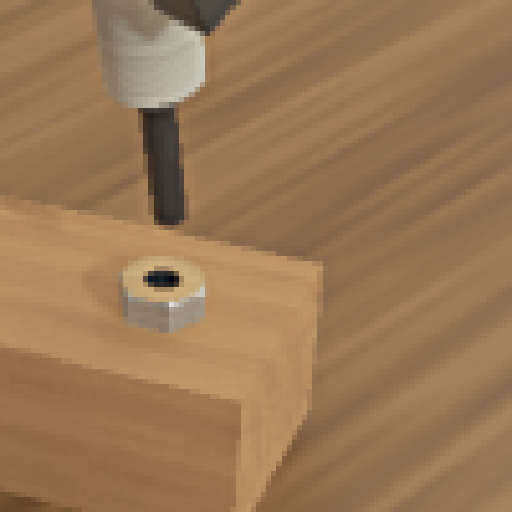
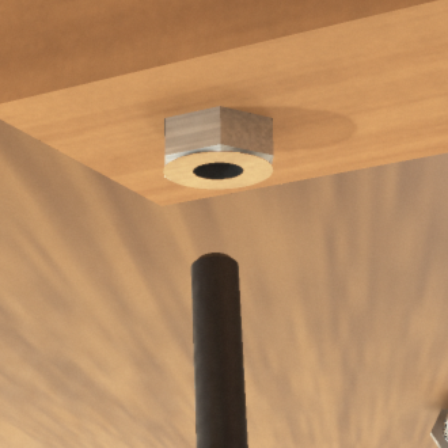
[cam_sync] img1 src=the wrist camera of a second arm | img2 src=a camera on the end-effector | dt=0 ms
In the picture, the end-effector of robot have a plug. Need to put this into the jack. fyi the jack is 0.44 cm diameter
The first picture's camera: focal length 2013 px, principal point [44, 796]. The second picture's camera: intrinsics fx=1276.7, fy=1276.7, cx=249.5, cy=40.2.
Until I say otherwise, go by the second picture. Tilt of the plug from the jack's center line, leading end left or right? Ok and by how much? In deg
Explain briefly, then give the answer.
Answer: Leading end at [214, 259]
10 mm back along its center line: [219, 375]
If it were straight, that would be at [215, 380]
The difference has a component of 3.4 px right
At about 12.52 px/mm, that's 3.4 / 12.52 = 0.3 mm
Its rear end leans asin(0.3 / 10) = 2° that way, so its leading end points left
=> left, 2°
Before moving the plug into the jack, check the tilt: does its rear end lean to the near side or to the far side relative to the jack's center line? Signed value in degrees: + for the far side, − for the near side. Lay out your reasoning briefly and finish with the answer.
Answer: If it were straight, the plug would be seen about 74° from end-on
It's seen about 65° from end-on
Its rear end leans 74 - 65 = 9° to the near side, so its leading end points to the far side
=> -9
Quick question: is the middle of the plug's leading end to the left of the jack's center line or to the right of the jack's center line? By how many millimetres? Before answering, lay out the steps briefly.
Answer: Leading end at [214, 259], jack at [218, 170]
Gap along the axis ≈ 7.7 mm
Pushed straight in, it lands at [213, 172]
Its miss has a component of 5.0 px left
Scale that way ≈ 11.59 px/mm
Offset = 5.0 / 11.59 = 0.4 mm
=> left, 0.4 mm
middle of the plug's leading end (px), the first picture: [170, 220]
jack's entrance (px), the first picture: [162, 279]
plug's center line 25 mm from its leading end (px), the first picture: [147, 16]
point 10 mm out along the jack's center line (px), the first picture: [165, 201]
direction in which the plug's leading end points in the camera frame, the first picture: [0.14, 0.62, 0.77]
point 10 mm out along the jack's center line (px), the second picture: [219, 284]
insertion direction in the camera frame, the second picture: [-0.02, -0.90, 0.43]
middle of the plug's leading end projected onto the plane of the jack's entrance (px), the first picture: [168, 279]
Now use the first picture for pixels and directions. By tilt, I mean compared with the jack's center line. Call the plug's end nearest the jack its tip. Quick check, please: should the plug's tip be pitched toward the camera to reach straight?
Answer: Yes
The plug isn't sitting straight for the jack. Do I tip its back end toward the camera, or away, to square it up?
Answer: Away
